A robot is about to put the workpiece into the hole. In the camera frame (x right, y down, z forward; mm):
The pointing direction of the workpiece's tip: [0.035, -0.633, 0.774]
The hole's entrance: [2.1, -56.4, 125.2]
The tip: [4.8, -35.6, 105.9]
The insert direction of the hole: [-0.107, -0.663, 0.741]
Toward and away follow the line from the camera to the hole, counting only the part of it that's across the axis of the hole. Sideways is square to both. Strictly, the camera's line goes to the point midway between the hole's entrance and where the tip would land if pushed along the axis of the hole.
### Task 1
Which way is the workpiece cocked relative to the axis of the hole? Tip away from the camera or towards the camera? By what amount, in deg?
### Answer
5.2° away
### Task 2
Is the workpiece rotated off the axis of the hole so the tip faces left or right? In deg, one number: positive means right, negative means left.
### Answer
+6.7
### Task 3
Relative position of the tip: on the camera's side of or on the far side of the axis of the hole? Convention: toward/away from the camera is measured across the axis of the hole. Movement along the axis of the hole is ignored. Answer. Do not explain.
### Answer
far side
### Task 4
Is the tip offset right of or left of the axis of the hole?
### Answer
left
